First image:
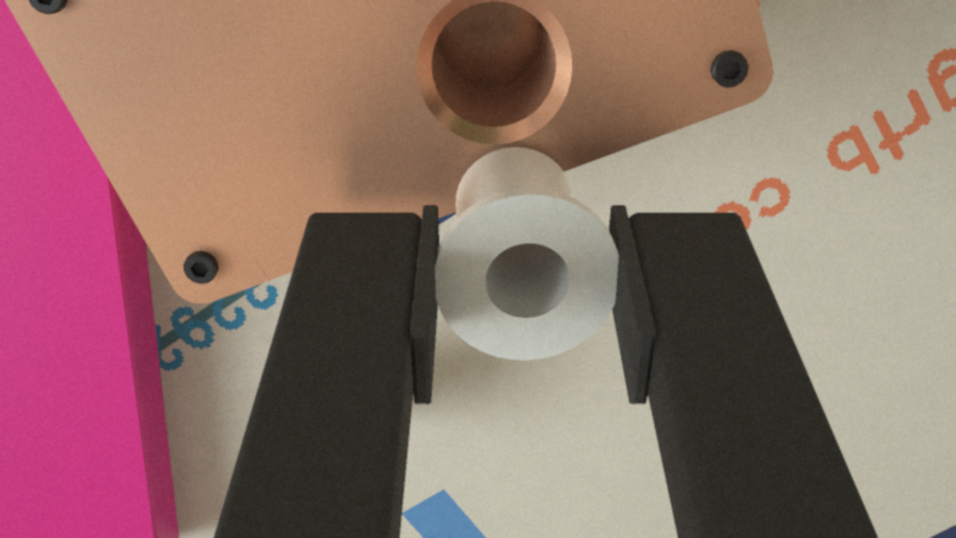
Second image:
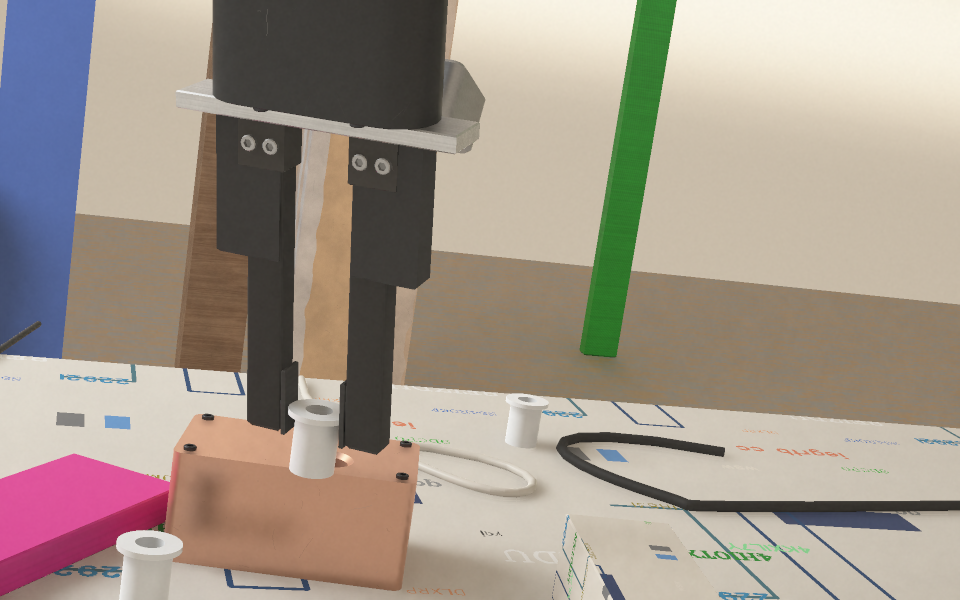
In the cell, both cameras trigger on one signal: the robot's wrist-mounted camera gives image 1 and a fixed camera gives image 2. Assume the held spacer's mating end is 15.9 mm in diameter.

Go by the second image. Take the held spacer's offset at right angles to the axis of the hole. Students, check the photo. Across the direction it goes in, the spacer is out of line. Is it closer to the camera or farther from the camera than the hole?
Closer

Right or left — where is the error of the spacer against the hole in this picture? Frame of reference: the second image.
Left

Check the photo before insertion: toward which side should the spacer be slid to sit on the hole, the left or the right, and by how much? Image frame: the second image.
The right, 4.7 mm

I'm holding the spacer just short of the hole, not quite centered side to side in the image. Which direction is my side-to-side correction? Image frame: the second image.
Rightward.

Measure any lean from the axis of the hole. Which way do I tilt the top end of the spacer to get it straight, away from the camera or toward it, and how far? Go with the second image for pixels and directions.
Away from the camera, 4 degrees
